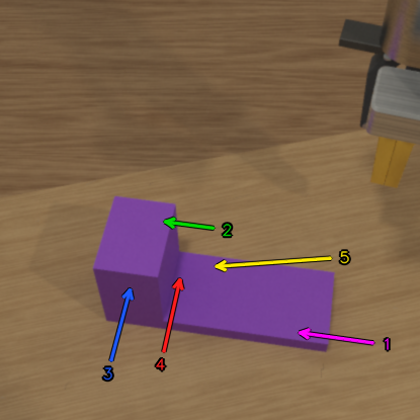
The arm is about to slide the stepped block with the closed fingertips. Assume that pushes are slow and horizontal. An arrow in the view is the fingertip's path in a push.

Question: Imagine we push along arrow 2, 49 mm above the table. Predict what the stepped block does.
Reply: It slides, and turns counterclockwise by about 15° (seen from above).
